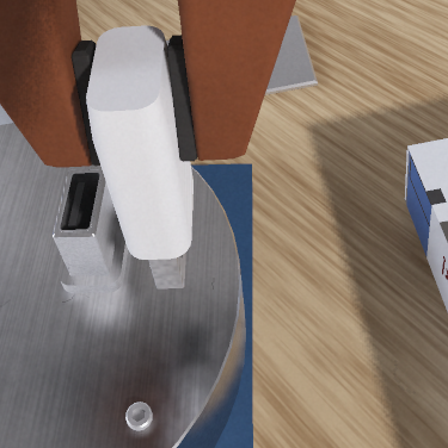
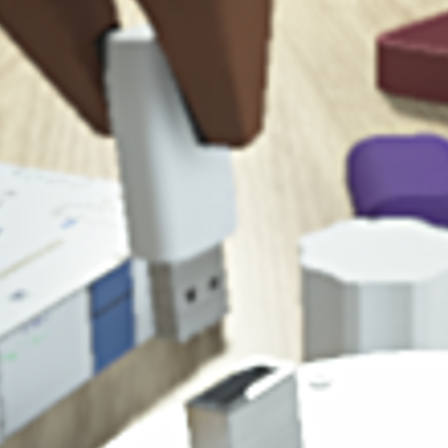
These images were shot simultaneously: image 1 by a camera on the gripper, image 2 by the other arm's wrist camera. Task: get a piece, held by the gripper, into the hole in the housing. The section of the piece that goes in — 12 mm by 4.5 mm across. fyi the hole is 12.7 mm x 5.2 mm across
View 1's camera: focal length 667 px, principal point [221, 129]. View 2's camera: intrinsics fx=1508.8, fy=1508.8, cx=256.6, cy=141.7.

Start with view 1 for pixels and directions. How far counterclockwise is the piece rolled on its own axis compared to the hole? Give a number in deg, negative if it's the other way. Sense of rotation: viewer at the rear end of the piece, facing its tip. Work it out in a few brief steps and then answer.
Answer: Across its tip, its midline runs from [158, 257] to [186, 256]
Matched to the hole, that would run from [158, 256] to [186, 256]
So it's rolled about 2° counterclockwise
Final answer: 2
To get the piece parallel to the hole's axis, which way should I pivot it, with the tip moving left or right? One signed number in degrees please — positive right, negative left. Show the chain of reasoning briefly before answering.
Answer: Tip at [172, 256]
30 mm back along its center line: [143, 133]
If it were straight, that would be at [143, 132]
The difference has a component of 0.6 px left
At about 7.63 px/mm, that's 0.6 / 7.63 = 0.1 mm
Its rear end leans asin(0.1 / 30) = 0° that way
Final answer: 0
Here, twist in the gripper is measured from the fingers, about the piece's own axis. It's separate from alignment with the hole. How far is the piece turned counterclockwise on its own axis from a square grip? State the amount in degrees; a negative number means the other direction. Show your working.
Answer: Across its tip, its midline runs from [158, 257] to [186, 256]
Square in the fingers, that would run from [158, 257] to [186, 256]
So it's rolled about 0°
Final answer: 0
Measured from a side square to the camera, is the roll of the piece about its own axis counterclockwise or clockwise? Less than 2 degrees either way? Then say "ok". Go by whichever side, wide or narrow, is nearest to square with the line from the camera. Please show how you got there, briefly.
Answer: Across its tip, its midline runs from [158, 257] to [186, 256]
Square to the camera, that would run from [159, 260] to [185, 253]
So it's rolled about 14° clockwise
Final answer: clockwise
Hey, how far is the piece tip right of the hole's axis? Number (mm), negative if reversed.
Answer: 11.9
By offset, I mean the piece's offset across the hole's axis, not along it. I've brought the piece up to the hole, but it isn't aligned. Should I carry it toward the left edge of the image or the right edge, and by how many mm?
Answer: The left edge, 11.9 mm
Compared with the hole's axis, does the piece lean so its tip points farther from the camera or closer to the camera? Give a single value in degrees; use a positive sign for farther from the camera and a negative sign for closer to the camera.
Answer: 1
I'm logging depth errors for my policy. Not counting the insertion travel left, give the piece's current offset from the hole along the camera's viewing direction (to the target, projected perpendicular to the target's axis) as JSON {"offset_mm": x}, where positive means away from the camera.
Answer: {"offset_mm": -17.8}
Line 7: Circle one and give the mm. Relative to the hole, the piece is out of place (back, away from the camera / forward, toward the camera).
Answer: Forward, toward the camera, 17.8 mm
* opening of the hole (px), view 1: [80, 200]
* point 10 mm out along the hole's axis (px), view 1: [67, 164]
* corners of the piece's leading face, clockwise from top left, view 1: [161, 226], [187, 225], [184, 288], [156, 289]
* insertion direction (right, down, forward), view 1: [0.08, 0.69, 0.72]
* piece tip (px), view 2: [193, 326]
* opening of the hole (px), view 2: [240, 383]
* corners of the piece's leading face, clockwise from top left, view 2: [153, 339], [207, 309], [232, 313], [179, 344]
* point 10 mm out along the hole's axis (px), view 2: [232, 308]
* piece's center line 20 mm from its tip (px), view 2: [178, 187]
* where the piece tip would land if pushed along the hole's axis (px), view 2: [194, 327]
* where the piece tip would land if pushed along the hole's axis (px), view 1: [172, 257]
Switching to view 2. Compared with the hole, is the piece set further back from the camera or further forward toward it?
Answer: Further back
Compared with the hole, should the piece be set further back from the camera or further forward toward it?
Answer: Further forward
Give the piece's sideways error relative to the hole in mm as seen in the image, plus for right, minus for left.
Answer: -5.3 mm
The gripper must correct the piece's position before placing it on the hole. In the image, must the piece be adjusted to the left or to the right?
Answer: To the right
